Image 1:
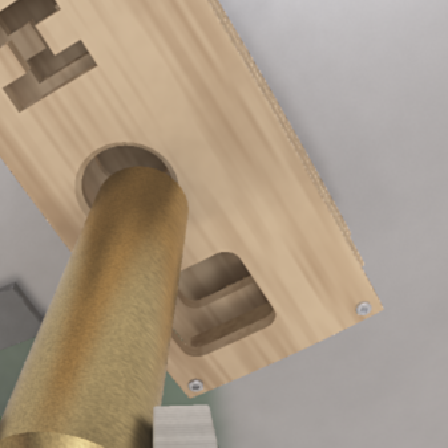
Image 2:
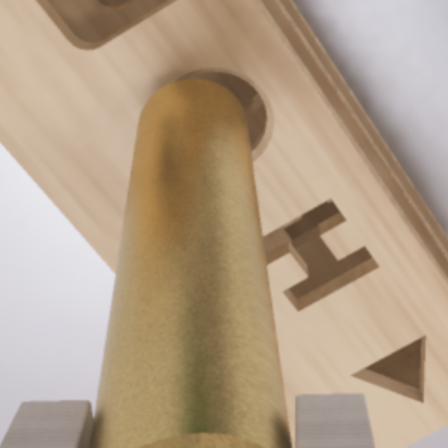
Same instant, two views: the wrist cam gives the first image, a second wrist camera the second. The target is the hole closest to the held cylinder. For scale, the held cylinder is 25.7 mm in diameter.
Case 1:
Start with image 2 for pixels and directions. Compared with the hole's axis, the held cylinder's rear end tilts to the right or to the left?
Right
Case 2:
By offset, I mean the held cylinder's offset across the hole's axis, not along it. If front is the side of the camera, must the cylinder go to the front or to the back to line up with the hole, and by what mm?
To the back, 1 mm.
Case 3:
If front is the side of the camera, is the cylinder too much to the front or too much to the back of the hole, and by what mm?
Too much to the front, 1 mm.
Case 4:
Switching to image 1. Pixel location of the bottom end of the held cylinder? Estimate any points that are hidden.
(142, 205)
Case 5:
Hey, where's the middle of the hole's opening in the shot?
(126, 190)
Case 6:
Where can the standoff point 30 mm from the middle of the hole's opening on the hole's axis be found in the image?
(117, 245)
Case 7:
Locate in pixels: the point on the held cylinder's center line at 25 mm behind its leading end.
(129, 252)
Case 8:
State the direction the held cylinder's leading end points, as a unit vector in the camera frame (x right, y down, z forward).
[0.10, -0.30, 0.95]
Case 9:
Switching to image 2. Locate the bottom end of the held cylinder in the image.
(193, 124)
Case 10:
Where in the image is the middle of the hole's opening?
(214, 122)
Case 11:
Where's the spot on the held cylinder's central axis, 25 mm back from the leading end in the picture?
(192, 181)
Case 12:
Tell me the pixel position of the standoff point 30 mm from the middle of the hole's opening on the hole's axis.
(207, 189)
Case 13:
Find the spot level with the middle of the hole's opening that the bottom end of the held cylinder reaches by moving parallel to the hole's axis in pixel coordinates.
(194, 115)
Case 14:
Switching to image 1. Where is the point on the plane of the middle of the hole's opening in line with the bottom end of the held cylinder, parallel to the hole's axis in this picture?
(143, 197)
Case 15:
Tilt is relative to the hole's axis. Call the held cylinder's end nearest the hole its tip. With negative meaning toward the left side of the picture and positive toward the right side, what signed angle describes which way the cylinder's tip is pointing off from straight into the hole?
+4°
